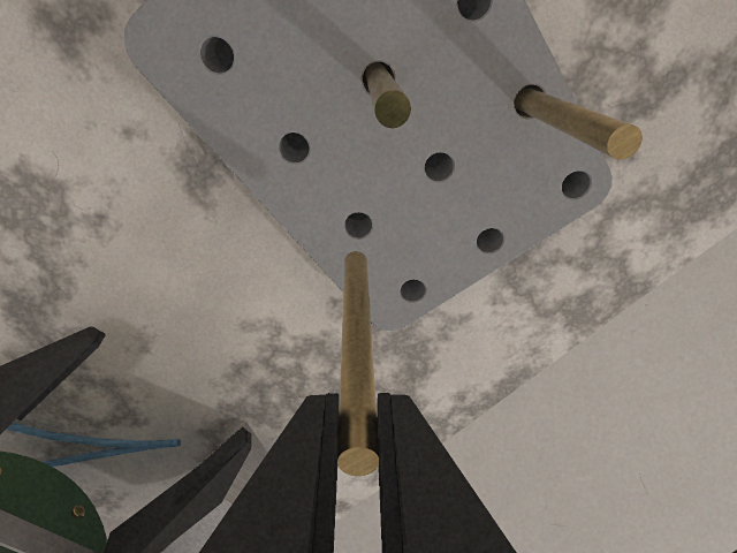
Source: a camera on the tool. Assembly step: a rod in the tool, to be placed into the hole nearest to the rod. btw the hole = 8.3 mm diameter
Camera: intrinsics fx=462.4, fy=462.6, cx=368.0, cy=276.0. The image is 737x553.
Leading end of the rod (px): (355, 261)
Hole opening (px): (358, 225)
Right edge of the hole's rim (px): (372, 225)
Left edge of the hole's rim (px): (344, 225)
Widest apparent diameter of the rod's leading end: 23 px
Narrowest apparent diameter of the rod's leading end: 20 px
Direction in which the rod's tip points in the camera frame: [-0.03, -0.48, 0.88]
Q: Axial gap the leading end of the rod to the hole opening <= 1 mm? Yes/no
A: No
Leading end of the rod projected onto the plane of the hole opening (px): (355, 231)
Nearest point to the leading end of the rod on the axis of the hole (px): (359, 254)
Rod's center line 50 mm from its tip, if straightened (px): (357, 393)
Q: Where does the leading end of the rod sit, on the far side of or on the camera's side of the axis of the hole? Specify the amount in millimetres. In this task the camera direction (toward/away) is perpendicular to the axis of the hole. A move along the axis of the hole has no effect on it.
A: Far side, 2.0 mm
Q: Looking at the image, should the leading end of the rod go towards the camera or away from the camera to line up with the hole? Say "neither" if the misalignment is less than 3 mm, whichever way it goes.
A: neither
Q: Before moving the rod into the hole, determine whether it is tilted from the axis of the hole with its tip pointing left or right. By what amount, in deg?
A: 0 degrees
